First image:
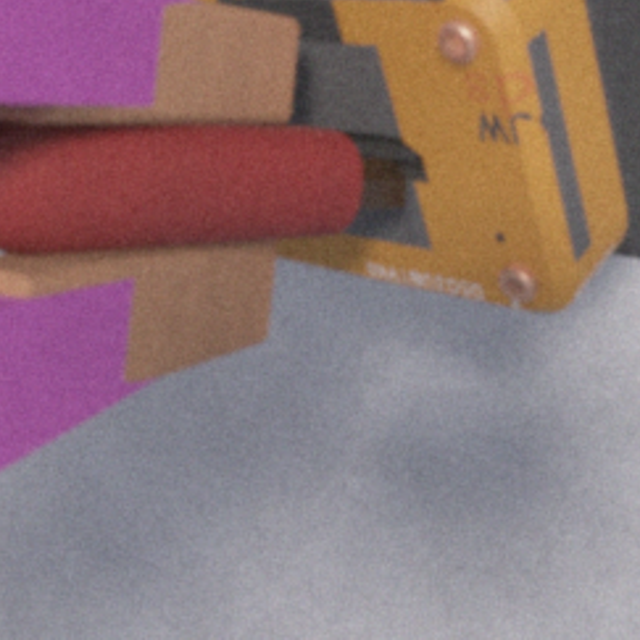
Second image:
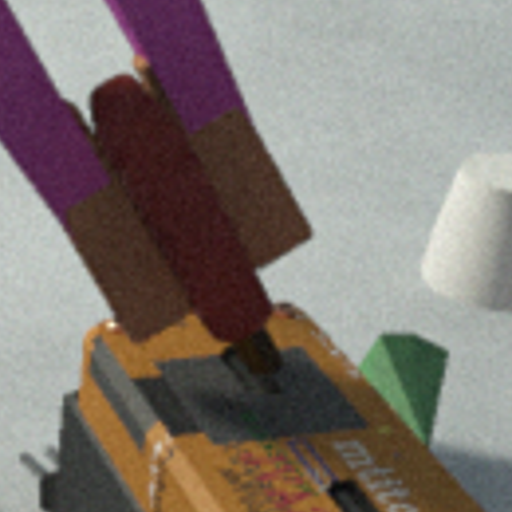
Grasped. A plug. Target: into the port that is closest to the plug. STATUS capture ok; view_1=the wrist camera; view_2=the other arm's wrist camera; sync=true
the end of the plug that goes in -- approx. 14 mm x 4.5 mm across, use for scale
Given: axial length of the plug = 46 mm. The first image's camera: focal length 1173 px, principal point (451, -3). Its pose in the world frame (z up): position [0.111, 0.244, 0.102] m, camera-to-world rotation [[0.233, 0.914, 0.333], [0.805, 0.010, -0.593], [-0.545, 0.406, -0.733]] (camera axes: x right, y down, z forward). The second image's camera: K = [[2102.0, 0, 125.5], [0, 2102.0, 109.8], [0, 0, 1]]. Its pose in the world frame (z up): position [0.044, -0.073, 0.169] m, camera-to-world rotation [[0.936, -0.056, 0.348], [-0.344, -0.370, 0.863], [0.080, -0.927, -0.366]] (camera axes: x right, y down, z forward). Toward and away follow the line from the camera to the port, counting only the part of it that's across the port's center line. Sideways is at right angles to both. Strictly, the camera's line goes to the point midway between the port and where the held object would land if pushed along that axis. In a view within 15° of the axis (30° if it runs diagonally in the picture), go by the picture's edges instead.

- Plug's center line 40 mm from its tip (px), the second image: (140, 137)
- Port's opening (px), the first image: (367, 154)
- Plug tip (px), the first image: (354, 175)

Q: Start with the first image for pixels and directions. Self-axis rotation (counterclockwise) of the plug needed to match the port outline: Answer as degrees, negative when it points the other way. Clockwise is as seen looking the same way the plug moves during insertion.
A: 0

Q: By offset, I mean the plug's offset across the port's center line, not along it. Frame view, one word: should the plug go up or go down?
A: up
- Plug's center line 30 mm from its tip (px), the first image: (107, 177)
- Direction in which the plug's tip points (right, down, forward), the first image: [0.59, 0.12, 0.80]

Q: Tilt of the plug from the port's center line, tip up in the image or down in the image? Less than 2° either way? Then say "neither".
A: Down
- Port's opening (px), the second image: (247, 370)

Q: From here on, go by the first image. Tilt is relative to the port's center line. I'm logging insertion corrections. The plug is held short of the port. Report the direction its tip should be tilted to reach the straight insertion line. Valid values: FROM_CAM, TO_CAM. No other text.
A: TO_CAM

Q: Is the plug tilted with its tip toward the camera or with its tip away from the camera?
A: It's tilted 18° with its tip away from the camera.
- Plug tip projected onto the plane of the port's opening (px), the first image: (371, 160)
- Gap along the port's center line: 2.9 mm
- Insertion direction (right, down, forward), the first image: [0.55, -0.41, 0.73]
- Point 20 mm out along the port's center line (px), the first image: (233, 266)
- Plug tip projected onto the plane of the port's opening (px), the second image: (251, 369)
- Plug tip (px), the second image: (253, 350)
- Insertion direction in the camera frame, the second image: [-0.08, 0.93, 0.37]
